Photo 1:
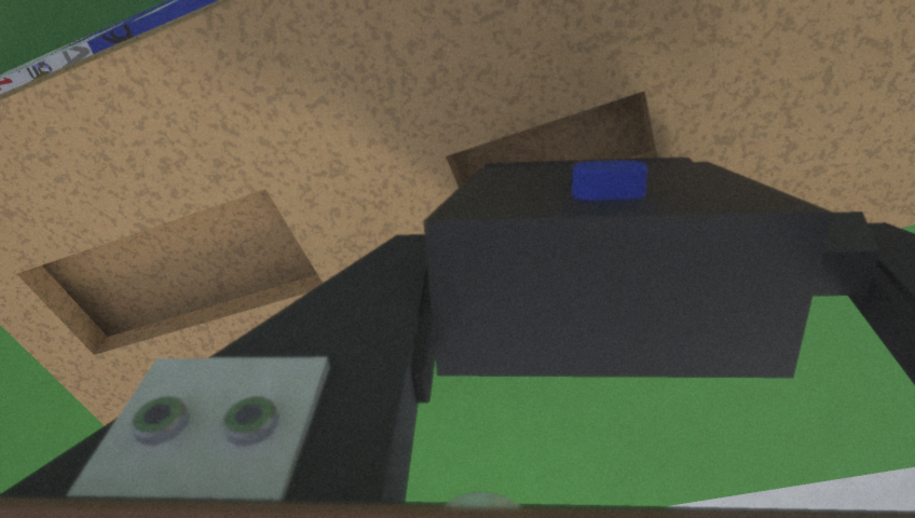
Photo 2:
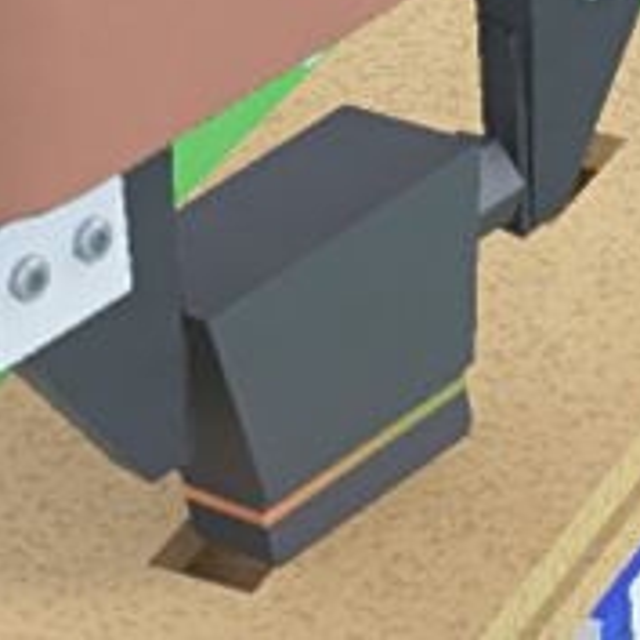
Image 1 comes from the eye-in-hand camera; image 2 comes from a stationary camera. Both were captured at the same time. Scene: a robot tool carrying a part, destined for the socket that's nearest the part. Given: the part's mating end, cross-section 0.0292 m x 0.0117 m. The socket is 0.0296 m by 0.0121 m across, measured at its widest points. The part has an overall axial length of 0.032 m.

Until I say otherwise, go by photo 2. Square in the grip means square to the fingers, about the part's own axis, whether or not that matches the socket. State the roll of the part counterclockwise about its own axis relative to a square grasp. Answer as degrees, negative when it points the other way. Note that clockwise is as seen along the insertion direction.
0

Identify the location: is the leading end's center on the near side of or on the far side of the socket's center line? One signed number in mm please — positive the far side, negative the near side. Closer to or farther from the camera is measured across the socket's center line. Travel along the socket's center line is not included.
-0.6

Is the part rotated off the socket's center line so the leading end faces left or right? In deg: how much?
8° right

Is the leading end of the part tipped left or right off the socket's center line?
right

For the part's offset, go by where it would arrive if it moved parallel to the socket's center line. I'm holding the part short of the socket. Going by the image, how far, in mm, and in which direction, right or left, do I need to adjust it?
6.9 mm, left

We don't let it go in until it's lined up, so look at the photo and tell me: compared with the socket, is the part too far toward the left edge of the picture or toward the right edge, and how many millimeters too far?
Toward the right edge, 6.9 mm

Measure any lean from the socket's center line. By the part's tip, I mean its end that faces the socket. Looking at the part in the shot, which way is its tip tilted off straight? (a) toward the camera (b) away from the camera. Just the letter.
a

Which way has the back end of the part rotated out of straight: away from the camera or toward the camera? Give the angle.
Away from the camera, 4°

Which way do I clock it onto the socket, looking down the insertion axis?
Counterclockwise

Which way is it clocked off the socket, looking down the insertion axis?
Clockwise
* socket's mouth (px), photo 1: (552, 160)
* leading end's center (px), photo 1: (582, 195)
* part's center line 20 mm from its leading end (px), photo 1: (599, 252)
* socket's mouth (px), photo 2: (269, 499)
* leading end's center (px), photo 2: (336, 486)
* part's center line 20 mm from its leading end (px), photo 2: (300, 314)
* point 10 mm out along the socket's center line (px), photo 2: (264, 417)
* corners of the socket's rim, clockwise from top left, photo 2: (284, 410), (388, 437), (252, 594), (145, 564)
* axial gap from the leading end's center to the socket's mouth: 1.6 mm
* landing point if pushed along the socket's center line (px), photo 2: (337, 499)
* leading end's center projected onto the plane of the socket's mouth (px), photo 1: (581, 190)

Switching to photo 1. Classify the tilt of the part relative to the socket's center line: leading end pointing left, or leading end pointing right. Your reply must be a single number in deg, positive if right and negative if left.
0
